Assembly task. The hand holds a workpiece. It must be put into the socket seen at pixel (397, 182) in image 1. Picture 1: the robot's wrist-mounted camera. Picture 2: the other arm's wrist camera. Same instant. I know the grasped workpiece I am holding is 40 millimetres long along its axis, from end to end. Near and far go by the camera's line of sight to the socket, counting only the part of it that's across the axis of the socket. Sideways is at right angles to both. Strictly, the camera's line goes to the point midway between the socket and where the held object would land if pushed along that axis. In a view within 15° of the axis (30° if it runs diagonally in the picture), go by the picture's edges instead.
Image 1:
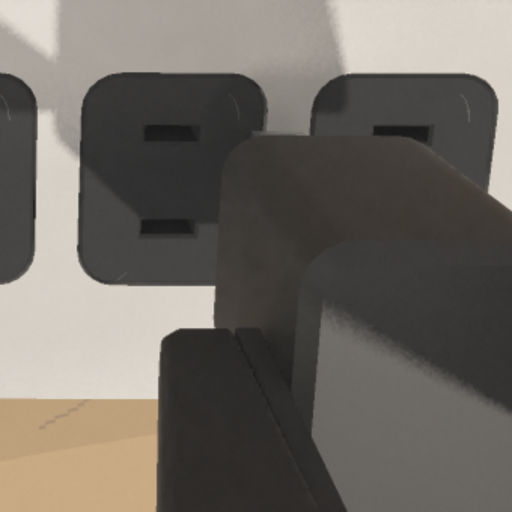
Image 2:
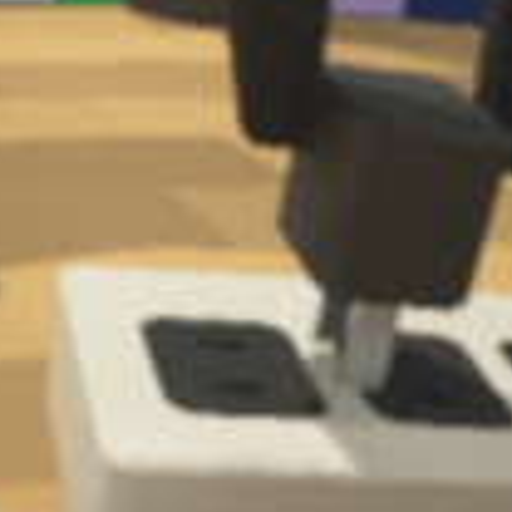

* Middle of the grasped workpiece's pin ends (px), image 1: (272, 184)
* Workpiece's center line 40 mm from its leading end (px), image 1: (437, 394)
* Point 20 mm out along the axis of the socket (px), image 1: (491, 265)
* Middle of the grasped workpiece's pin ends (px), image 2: (343, 364)
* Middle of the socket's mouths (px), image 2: (231, 364)
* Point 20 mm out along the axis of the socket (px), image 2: (255, 232)
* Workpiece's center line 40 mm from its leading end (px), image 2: (409, 96)
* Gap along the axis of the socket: 1.2 mm
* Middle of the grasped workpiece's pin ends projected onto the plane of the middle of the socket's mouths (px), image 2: (342, 371)
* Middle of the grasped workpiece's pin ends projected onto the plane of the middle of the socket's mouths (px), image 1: (269, 180)
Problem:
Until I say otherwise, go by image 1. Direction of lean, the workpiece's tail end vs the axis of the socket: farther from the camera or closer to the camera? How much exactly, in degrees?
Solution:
Closer, 1 degree
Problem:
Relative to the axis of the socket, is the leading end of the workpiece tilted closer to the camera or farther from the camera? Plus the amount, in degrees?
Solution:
Farther, 1 degree
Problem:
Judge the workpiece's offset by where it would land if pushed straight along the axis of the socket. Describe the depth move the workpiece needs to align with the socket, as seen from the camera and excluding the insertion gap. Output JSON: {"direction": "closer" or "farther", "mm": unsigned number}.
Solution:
{"direction": "farther", "mm": 11.6}
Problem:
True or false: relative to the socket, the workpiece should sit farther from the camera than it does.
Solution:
True
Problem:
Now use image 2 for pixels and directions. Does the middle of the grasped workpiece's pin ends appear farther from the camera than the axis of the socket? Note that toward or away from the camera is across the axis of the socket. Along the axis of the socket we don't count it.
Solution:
Yes
